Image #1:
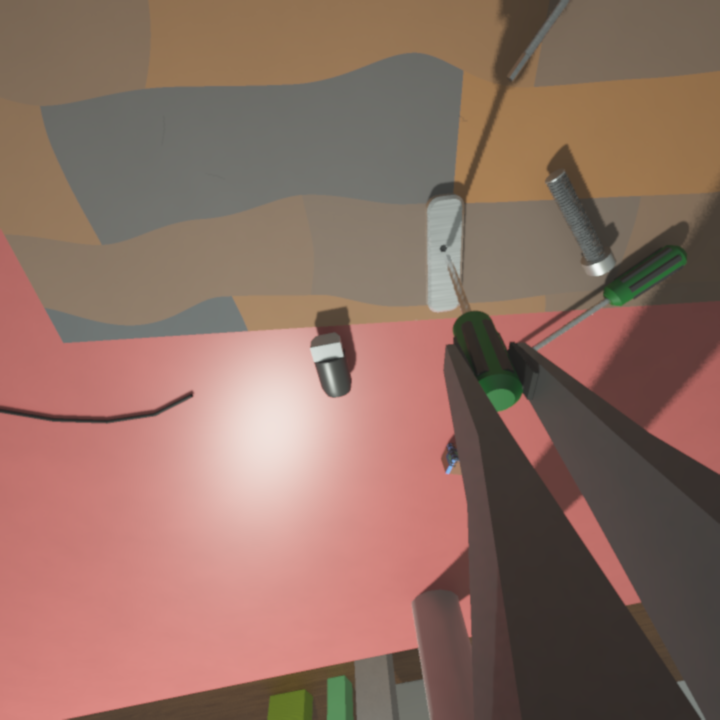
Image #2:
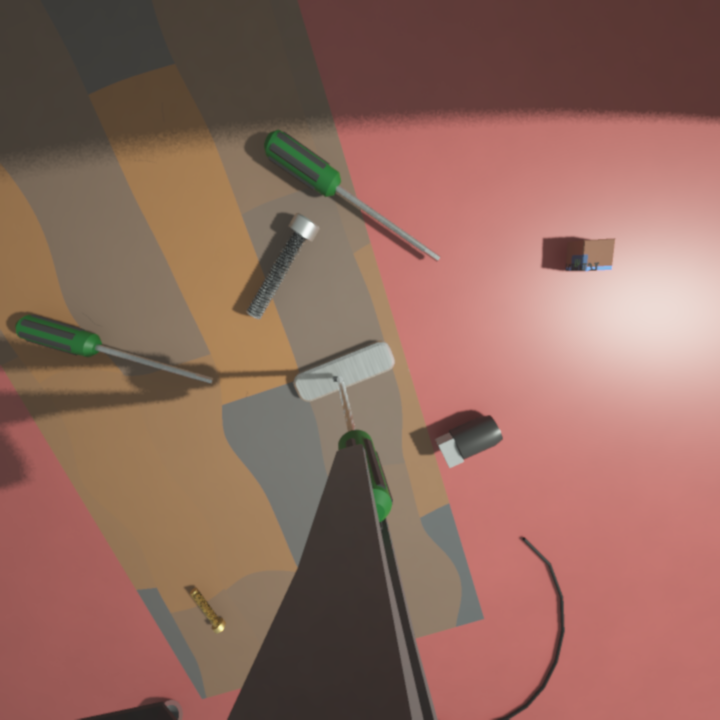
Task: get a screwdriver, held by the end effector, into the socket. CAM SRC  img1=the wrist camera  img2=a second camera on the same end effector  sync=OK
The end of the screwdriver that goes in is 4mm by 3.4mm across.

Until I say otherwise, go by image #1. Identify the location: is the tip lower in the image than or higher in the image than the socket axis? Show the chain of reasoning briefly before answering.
Tip at (447, 257), socket at (443, 248)
Gap along the axis ≈ 5.8 mm
Pushed straight in, it lands at (444, 254)
Its miss has a component of 6.0 px toward the bottom of the picture
Scale that way ≈ 1.84 px/mm
Offset = 6.0 / 1.84 = 3.3 mm
Final answer: Lower

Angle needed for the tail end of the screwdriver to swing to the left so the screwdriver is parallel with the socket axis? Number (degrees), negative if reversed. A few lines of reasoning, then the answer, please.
Tip at (447, 257)
50 mm back along its center line: (462, 299)
If it were straight, that would be at (478, 291)
The difference has a component of 14.3 px to the left
At about 2.3 px/mm, that's 14.3 / 2.3 = 6.2 mm
Its tail end leans asin(6.2 / 50) = 7° that way, so its tip points to the right
Final answer: -7

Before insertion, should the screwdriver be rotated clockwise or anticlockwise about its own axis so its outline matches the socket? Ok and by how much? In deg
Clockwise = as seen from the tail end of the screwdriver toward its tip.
Unclear from this view: probably between 3° clockwise and 30° anticlockwise. I'd look again from closer, or from another side.

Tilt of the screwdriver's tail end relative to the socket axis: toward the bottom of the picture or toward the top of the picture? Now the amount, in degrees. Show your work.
Tip at (447, 257)
50 mm back along its center line: (462, 299)
If it were straight, that would be at (478, 291)
The difference has a component of 8.8 px toward the bottom of the picture
At about 2.24 px/mm, that's 8.8 / 2.24 = 3.9 mm
Its tail end leans asin(3.9 / 50) = 4° that way, so its tip points toward the top of the picture
Final answer: Down, 4°
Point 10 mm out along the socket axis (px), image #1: (448, 253)
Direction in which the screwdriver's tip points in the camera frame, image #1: [0.06, -0.59, 0.80]
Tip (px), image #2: (339, 378)
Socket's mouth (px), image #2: (335, 378)
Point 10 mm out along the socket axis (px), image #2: (334, 383)
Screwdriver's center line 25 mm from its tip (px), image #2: (343, 396)
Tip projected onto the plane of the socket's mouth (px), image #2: (340, 376)

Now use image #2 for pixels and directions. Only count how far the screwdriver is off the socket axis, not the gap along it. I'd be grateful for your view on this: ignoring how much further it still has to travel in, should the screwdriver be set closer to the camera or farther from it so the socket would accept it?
farther

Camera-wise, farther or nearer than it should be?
Nearer
